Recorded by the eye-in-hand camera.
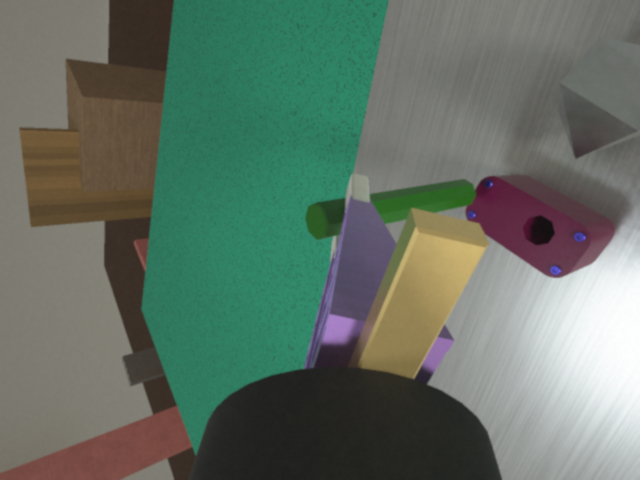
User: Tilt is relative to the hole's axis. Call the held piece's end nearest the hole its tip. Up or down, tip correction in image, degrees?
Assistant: Down 3°

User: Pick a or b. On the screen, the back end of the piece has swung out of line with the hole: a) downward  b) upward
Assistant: a

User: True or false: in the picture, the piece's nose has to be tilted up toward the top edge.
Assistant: False

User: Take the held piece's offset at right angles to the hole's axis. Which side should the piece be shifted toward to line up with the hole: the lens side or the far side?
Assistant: the lens side

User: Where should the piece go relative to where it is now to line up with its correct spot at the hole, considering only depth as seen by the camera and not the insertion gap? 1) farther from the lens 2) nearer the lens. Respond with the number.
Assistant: 2

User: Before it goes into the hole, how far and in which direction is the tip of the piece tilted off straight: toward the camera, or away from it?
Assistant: 2° toward the camera

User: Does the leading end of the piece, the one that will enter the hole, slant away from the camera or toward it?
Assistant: toward

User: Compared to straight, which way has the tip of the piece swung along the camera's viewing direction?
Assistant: Toward the camera

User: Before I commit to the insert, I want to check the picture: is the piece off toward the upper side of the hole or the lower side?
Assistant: It's off toward the upper side in the picture.

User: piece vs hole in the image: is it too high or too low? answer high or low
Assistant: high
